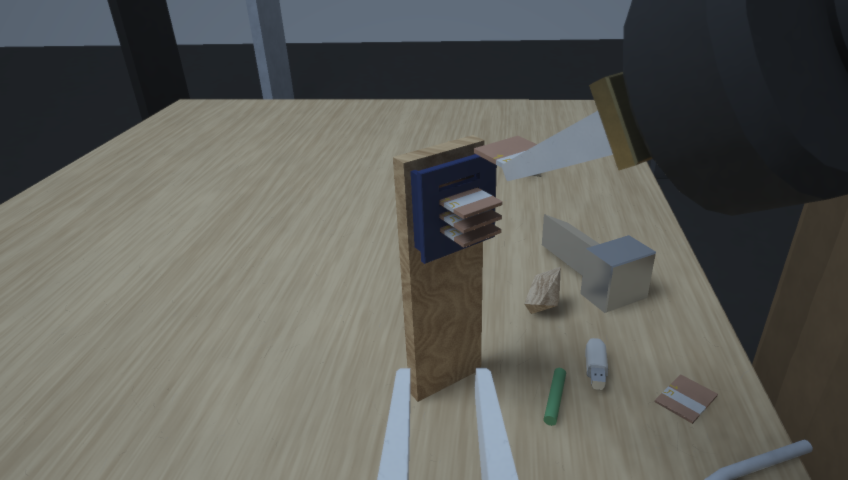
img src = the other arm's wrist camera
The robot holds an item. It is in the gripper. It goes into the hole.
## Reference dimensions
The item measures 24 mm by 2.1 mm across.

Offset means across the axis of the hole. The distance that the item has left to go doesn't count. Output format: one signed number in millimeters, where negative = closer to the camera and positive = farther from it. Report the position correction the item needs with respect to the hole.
17
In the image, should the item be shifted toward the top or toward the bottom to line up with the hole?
Toward the bottom
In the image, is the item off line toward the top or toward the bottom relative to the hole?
Toward the top
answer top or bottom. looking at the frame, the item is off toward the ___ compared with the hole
top
